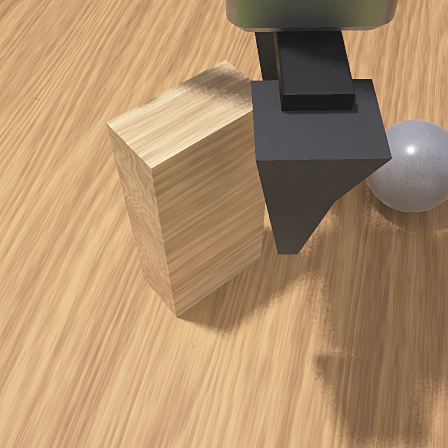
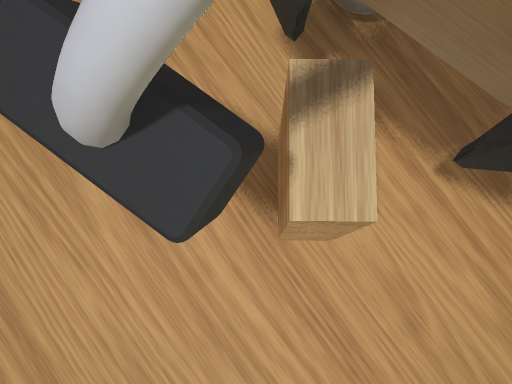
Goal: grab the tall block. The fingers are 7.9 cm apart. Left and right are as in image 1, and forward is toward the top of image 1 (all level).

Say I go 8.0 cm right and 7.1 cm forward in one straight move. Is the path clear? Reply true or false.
true
